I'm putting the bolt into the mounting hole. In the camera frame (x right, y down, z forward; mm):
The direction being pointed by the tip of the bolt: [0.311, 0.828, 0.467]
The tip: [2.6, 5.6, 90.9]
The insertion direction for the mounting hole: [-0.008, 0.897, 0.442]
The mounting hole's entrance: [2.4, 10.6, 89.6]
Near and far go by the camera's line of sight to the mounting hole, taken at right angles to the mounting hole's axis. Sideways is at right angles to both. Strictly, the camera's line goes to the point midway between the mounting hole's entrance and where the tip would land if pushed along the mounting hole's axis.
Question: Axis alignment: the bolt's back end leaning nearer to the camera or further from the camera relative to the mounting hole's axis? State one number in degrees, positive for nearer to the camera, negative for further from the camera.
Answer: 3.9
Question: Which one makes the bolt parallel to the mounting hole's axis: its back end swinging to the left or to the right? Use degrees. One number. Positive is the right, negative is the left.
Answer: 18.4
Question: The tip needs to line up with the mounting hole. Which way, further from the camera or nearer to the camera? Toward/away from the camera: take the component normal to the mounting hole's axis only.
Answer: Nearer
